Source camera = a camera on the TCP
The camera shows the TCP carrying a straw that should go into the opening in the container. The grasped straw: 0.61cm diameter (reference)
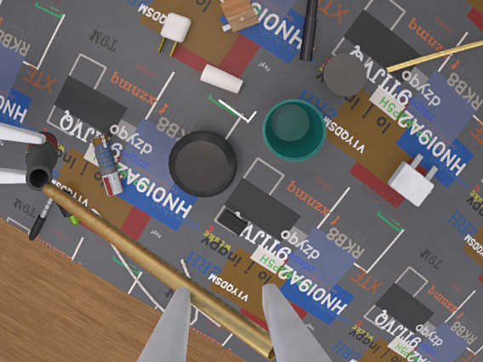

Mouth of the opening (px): (38, 178)
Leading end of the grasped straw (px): (48, 188)
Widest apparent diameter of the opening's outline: 19 px
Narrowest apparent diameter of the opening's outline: 19 px
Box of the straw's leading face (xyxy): [42, 181, 54, 194]
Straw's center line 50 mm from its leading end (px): (102, 227)
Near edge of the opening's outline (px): (39, 168)
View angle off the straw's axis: 31 deg
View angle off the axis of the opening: 18 deg
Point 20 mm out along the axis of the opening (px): (37, 192)
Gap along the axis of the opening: 4 mm
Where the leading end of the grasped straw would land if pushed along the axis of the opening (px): (48, 185)
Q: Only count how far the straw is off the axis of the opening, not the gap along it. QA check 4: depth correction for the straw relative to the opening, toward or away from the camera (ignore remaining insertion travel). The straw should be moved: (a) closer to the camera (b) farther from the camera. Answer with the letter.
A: a
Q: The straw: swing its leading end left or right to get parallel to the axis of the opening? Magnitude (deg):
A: Right, 25 deg
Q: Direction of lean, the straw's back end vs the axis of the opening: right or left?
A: Right
